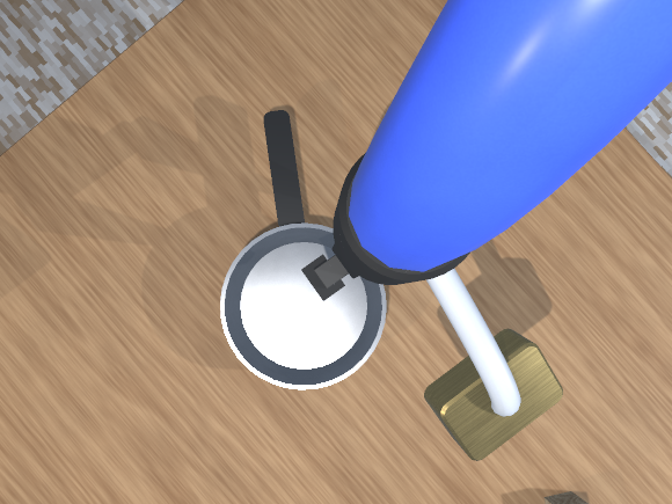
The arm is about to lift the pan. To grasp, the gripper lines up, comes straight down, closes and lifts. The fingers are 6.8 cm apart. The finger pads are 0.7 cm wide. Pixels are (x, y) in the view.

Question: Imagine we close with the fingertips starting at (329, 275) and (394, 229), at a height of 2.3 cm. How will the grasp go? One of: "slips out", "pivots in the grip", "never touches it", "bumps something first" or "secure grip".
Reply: pivots in the grip
